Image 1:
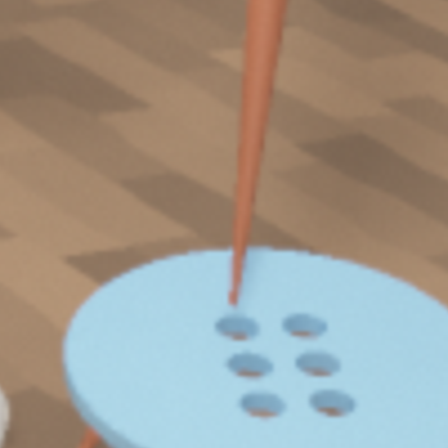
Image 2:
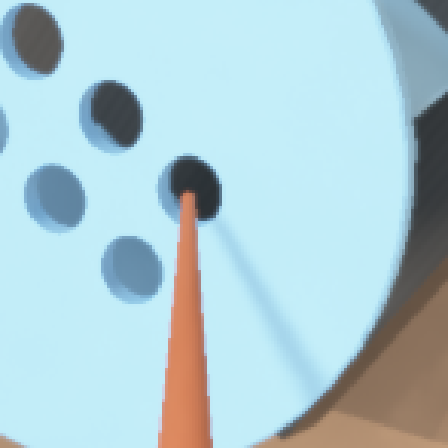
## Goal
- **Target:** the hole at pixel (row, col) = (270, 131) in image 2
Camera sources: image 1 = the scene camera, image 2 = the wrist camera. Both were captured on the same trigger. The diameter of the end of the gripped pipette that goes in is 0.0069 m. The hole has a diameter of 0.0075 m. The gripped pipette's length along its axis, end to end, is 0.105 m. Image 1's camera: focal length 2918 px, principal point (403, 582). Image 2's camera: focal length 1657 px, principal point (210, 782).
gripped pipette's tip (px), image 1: (232, 305)
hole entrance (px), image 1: (304, 326)
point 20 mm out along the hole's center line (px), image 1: (317, 220)
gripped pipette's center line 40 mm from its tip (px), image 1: (261, 56)
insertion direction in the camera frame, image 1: [-0.12, 0.79, 0.60]
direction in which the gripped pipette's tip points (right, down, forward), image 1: [-0.12, 0.99, 0.12]
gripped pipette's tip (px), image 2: (188, 198)
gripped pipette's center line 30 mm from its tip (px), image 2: (186, 400)
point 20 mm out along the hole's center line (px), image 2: (58, 322)
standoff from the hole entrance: 3.7 mm
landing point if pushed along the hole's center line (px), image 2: (200, 190)
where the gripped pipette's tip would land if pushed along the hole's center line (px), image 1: (231, 325)
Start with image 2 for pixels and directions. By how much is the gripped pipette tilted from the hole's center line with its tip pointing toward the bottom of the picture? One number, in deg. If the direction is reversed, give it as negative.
-23
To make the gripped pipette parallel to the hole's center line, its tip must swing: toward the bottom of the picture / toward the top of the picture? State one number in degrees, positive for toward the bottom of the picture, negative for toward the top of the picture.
23
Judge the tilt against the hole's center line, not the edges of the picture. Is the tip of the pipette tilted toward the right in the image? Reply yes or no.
no
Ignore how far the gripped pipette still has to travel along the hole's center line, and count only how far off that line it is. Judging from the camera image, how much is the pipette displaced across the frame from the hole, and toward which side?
8.1 mm toward the right
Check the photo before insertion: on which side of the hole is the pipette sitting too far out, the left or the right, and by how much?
The right, 8.1 mm
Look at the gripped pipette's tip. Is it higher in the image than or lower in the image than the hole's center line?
higher
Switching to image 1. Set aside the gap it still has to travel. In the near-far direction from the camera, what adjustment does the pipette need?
Move it farther from the camera.
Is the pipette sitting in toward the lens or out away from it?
in
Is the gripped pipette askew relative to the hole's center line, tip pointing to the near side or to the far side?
near side
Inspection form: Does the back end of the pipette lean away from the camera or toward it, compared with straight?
The back end leans 30° away from the camera.
